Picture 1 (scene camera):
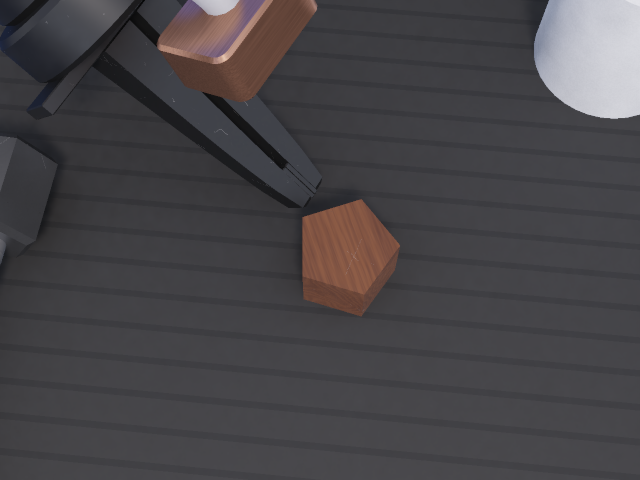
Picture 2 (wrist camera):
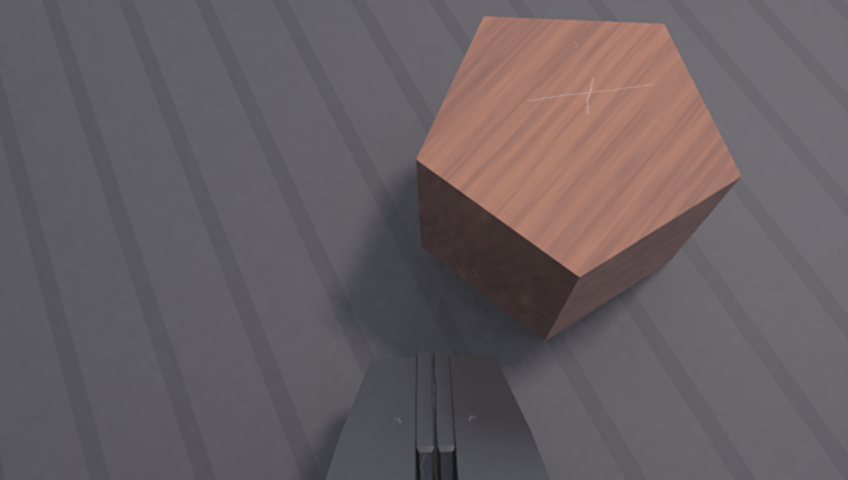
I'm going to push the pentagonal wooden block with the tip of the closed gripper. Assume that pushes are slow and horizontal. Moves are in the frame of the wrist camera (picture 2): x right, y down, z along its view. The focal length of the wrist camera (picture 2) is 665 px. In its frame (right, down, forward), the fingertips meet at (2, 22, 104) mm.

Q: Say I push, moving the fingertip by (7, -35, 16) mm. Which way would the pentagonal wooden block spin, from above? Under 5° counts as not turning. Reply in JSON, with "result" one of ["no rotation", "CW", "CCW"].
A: {"result": "CW"}

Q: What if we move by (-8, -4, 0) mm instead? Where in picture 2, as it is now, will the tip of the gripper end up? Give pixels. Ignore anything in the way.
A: (384, 359)
